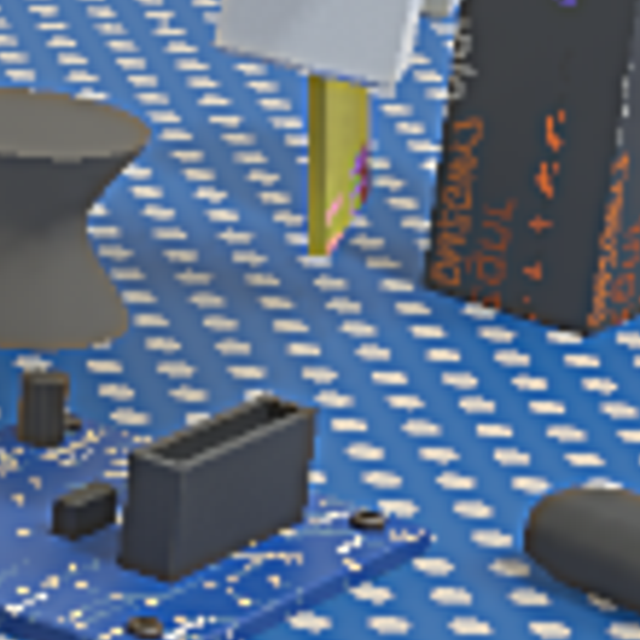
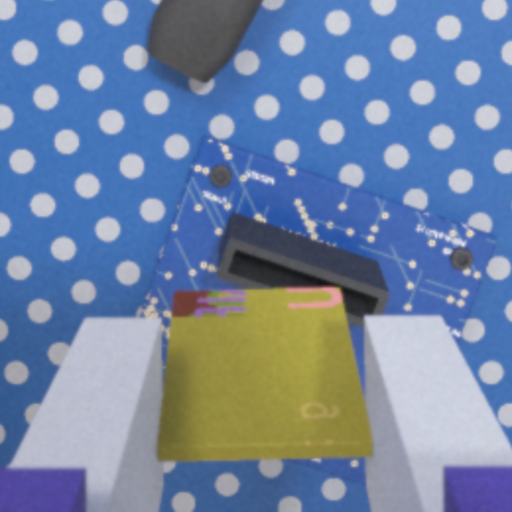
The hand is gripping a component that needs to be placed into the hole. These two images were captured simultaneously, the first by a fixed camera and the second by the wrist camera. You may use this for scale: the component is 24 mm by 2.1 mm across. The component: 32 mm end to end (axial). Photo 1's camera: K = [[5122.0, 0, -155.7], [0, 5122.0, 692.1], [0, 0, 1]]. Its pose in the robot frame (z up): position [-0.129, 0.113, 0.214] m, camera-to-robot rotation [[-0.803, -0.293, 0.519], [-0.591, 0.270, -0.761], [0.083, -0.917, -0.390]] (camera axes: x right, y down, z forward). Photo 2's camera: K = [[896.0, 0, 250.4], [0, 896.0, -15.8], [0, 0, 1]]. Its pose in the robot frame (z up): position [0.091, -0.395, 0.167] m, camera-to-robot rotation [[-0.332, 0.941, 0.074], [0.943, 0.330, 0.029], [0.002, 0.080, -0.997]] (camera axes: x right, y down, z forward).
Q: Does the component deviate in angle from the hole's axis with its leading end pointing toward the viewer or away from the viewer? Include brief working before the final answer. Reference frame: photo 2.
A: If it were straight, the component would be seen about 24° from end-on
It's seen about 31° from end-on
Its rear end leans 31 - 24 = 7° away from the viewer, so its leading end points toward the viewer
So: Toward

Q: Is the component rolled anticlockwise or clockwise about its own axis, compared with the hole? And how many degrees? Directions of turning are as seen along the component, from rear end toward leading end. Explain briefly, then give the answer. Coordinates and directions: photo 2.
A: Across its leading end, its midline runs from (174, 296) to (339, 293)
Matched to the hole, that would run from (178, 270) to (334, 318)
So it's rolled about 20° anticlockwise
So: 20° anticlockwise

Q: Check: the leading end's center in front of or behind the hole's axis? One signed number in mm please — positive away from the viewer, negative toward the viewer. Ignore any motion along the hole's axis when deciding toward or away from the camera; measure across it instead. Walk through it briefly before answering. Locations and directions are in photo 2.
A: Photo 2: leading end at (257, 295), hole at (303, 285)
Photo 1: leading end at (339, 225), hole at (225, 430)
Let g be the gap along the axis, d the offset away from photo 2's camera, and s the offset to the right in photo 2
s ≈ -7.4 mm
In photo 2 it looks 0.4 mm out along the axis: 0.4 g + 0.92 d + 0.05 s = 0.4
In photo 1 it looks 24.5 mm out along the axis: 0.94 g + 0.03 d - 0.33 s = 24.5
Solving: g = 23.8 mm, d = -9.5 mm
So: -9.5
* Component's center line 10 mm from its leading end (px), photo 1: (338, 140)
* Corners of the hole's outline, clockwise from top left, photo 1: (146, 452), (270, 399), (301, 409), (179, 463)
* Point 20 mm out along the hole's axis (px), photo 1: (245, 264)
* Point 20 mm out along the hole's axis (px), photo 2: (311, 340)
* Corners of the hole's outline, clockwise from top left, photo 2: (235, 249), (379, 298), (370, 321), (227, 272)
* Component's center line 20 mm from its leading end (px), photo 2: (261, 383)
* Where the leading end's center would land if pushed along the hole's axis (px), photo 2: (255, 236)
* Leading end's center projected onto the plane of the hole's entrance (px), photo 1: (314, 422)
